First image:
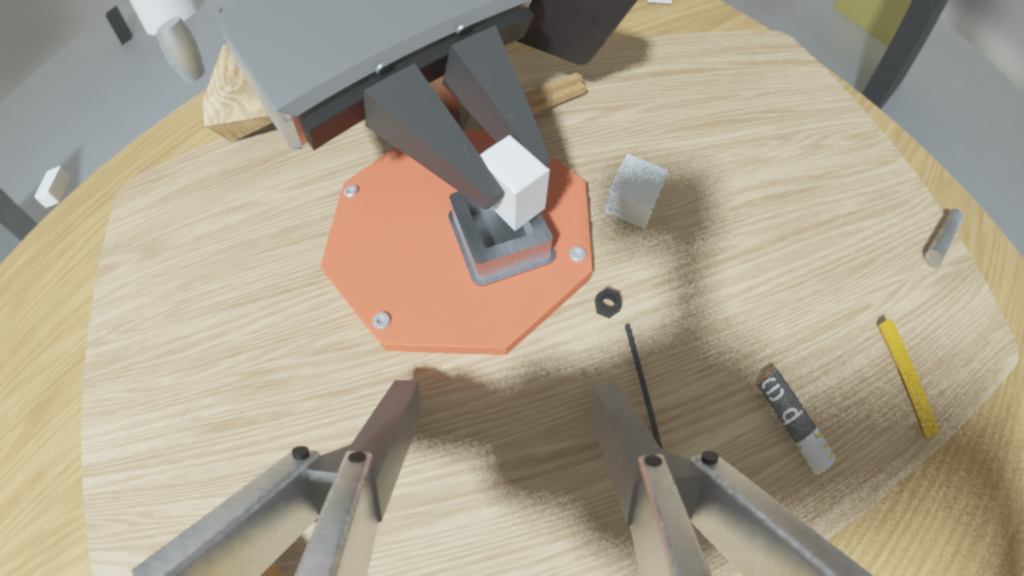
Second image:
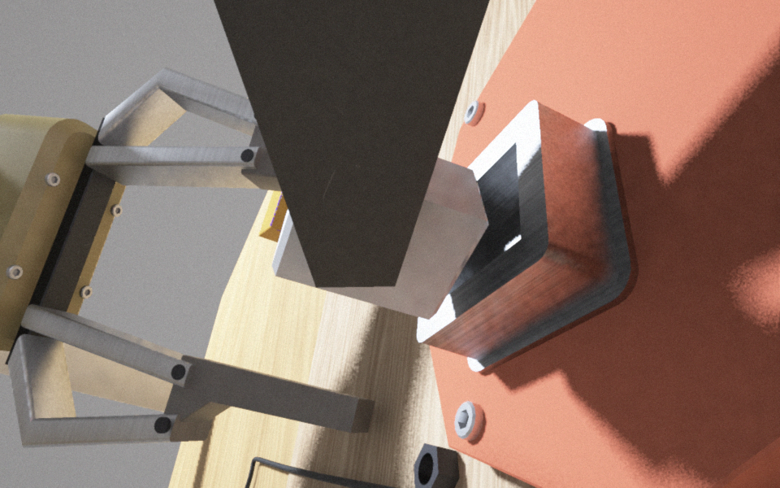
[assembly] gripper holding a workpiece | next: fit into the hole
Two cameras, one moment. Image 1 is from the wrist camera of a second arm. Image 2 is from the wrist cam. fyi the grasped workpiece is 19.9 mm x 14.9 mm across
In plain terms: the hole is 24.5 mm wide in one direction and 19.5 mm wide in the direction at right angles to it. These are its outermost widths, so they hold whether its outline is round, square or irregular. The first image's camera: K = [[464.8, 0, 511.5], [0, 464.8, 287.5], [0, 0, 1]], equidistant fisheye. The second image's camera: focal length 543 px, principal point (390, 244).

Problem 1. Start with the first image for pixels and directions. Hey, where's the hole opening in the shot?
(498, 215)

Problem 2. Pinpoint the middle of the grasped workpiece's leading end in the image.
(512, 203)

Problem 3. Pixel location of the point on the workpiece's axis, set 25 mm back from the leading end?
(512, 164)

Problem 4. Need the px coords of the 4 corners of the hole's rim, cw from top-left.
(465, 200), (511, 186), (534, 232), (485, 248)

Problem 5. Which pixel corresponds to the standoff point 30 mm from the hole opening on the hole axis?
(495, 161)

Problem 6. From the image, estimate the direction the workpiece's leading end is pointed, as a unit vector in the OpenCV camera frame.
[0.00, 0.36, 0.93]

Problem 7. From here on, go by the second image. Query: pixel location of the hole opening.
(473, 227)

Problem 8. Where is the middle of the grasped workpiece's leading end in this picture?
(456, 246)

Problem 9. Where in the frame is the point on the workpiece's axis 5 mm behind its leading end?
(427, 236)

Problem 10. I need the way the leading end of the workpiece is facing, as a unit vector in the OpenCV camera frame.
[0.93, 0.29, 0.21]

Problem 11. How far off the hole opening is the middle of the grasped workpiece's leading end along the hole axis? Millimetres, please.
3.7 mm

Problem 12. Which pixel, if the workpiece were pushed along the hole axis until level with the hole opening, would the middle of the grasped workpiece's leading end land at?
(476, 253)

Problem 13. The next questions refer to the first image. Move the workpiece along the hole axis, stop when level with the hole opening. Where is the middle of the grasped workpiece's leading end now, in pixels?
(512, 209)

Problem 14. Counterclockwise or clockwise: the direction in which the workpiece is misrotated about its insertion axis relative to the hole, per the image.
counterclockwise

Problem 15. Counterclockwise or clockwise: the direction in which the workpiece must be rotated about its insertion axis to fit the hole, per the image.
clockwise

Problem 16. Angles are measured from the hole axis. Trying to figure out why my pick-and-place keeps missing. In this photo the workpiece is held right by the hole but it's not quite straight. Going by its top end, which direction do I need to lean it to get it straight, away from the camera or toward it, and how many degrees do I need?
Away from the camera, 6.7°

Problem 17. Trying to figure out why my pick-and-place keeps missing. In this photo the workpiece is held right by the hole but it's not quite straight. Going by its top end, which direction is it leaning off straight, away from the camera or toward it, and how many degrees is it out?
Toward the camera, 6.7°

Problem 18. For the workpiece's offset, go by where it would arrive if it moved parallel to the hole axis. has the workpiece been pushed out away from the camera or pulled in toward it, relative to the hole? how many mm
pushed out away from the camera, 2.8 mm

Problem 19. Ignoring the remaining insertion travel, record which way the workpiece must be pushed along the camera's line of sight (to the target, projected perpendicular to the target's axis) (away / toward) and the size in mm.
Toward, 2.8 mm

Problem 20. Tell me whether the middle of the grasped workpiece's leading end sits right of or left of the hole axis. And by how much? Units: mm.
Right, 5.4 mm

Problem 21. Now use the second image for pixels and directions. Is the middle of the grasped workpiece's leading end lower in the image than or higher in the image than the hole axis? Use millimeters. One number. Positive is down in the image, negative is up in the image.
+3.9
